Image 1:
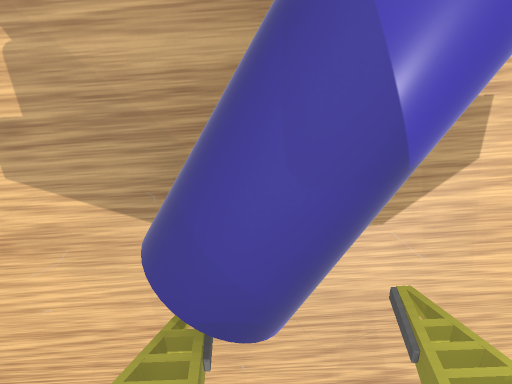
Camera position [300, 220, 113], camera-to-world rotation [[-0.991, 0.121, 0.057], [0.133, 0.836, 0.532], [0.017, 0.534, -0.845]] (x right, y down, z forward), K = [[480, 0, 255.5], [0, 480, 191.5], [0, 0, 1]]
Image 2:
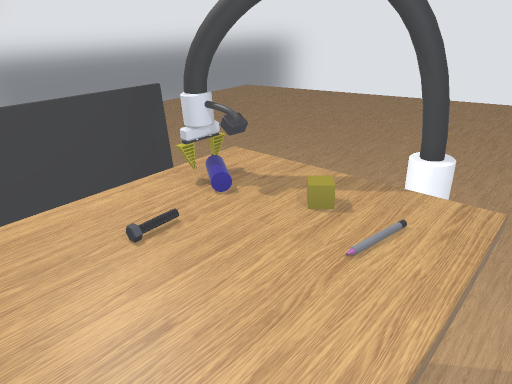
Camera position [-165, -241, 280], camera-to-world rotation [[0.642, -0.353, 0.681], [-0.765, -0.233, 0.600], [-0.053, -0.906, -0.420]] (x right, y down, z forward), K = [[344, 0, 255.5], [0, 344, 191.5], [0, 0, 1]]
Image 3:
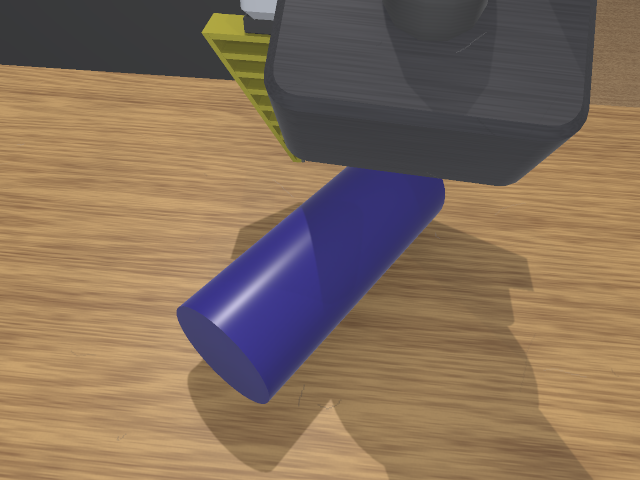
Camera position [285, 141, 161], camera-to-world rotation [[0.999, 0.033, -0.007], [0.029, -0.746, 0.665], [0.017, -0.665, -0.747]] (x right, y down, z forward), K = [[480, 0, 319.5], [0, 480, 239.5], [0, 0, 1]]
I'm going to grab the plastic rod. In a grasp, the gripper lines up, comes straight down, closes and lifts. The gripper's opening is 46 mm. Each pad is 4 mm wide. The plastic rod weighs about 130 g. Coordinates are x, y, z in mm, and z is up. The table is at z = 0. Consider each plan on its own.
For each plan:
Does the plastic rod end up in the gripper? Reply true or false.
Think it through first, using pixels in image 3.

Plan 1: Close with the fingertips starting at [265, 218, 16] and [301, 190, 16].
Open fingertips: [261, 354] and [373, 446]
Their height above the table: 16 mm
Way in: a finger hits the plastic rod at [236, 306].
Answer: false

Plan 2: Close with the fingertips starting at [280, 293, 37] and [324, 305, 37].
Open fingertips: [313, 162] and [420, 147]
Their height above the table: 37 mm
Way in: clear.
The fingers overlap it by 5 mm from their tips.
They meet a corner or a slope.
That's too steep for friction to hold.
Answer: false
